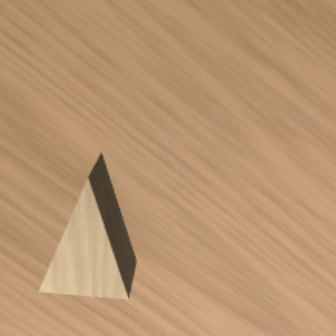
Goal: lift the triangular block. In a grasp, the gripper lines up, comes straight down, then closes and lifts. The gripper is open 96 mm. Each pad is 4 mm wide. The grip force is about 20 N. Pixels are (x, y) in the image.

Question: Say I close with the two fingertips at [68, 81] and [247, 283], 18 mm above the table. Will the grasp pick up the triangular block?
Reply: No
